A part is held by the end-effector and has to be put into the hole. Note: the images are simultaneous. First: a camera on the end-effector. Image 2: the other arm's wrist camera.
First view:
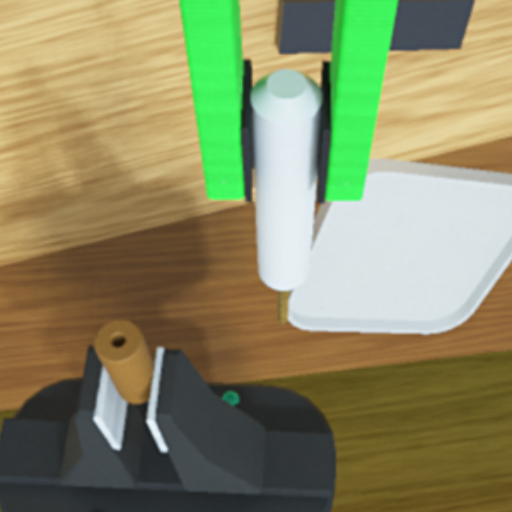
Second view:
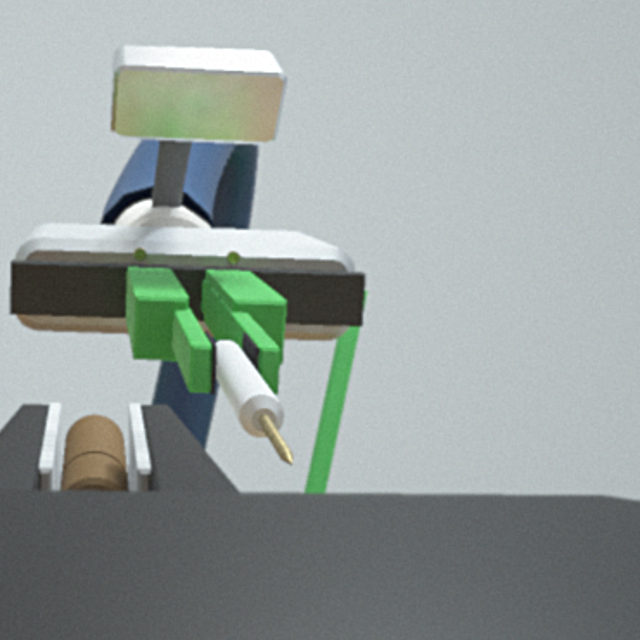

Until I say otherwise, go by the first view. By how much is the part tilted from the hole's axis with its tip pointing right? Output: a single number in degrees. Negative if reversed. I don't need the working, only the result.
0
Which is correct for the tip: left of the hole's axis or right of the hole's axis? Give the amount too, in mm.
Right, 32.7 mm
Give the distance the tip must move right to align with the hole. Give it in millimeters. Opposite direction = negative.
-32.7
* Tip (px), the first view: (282, 324)
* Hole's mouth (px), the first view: (118, 340)
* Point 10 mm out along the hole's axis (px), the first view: (107, 317)
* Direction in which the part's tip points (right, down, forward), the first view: [-0.01, 0.43, 0.90]
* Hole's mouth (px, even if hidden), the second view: (94, 442)
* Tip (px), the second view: (291, 464)
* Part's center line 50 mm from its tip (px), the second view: (234, 373)
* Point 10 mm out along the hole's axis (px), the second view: (94, 420)
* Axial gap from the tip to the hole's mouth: 1.8 mm
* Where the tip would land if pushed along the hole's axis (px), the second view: (294, 468)
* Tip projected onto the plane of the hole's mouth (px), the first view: (282, 328)
